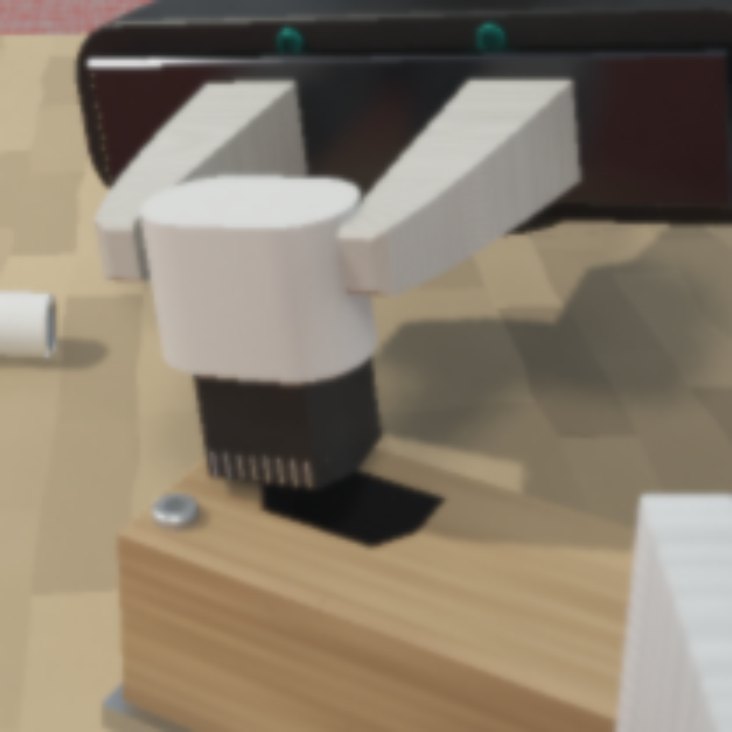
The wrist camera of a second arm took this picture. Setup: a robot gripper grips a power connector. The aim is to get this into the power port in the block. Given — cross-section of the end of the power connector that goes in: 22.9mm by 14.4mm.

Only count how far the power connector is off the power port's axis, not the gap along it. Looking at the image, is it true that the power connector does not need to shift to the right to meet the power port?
No

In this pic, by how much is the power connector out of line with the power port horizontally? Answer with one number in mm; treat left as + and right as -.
+7.9 mm

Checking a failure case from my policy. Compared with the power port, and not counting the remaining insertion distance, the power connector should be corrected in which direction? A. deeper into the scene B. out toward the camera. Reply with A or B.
B

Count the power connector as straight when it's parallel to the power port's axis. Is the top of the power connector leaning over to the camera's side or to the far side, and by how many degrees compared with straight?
To the far side, 4 degrees.

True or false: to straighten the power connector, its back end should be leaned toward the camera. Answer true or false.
true

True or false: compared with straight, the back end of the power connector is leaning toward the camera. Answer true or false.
false

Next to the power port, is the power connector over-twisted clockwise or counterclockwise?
counterclockwise

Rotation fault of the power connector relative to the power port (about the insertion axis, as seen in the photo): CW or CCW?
CCW

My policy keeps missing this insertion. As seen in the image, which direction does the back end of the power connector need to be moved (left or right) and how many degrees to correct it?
Right, 8 degrees

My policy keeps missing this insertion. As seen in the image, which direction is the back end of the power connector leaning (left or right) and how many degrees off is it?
Left, 8 degrees

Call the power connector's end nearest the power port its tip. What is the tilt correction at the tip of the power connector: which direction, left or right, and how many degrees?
Left, 8°
